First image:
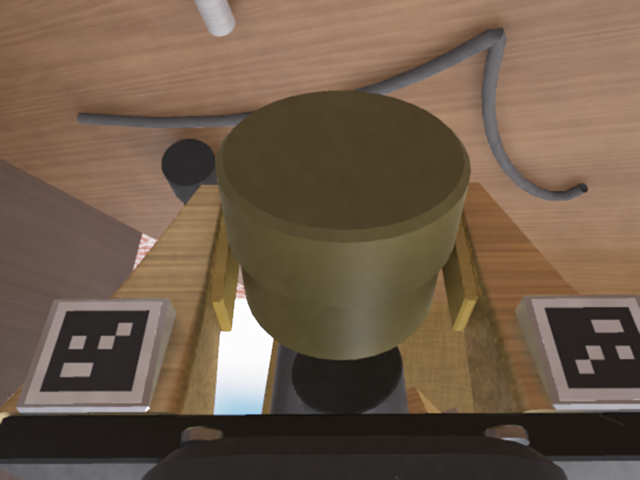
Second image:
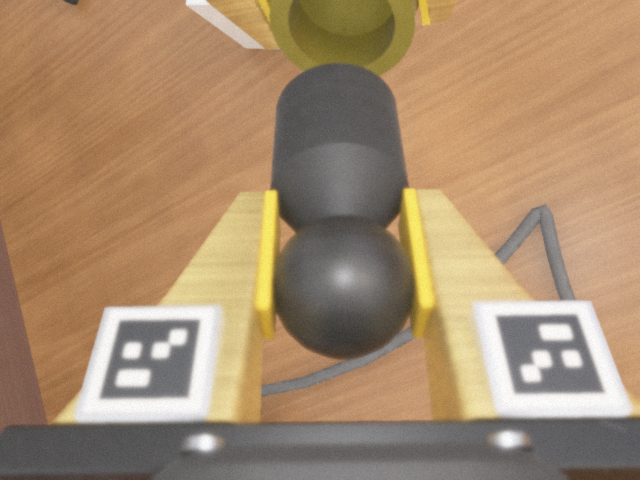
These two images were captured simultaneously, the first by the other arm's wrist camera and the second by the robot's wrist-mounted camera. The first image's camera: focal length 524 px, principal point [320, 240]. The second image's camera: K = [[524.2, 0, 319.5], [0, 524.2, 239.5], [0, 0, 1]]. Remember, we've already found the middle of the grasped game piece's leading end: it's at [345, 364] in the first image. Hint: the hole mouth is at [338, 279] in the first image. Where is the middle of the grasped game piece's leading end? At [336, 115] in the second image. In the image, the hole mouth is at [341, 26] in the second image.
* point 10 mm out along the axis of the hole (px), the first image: [337, 310]
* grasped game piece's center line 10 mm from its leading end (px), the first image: [351, 388]
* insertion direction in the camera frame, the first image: [0.00, -0.72, -0.69]
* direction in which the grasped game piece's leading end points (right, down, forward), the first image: [-0.17, -0.77, -0.62]
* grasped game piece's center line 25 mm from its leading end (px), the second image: [339, 193]
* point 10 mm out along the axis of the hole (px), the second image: [336, 51]
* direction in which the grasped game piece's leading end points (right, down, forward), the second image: [-0.01, -0.78, 0.62]
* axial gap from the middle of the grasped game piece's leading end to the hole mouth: 32.2 mm
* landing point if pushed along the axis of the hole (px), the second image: [350, 25]
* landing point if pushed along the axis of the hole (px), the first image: [350, 278]
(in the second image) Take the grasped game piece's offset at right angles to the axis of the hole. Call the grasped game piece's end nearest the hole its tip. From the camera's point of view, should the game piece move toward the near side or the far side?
Toward the far side.
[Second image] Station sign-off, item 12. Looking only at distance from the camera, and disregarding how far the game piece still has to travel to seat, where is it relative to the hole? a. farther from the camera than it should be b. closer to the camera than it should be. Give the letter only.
b
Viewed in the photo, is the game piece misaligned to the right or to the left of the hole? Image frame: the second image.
Right
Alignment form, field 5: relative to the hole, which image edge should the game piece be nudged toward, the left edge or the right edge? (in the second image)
Left edge
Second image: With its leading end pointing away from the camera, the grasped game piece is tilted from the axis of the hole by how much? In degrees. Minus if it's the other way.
+8
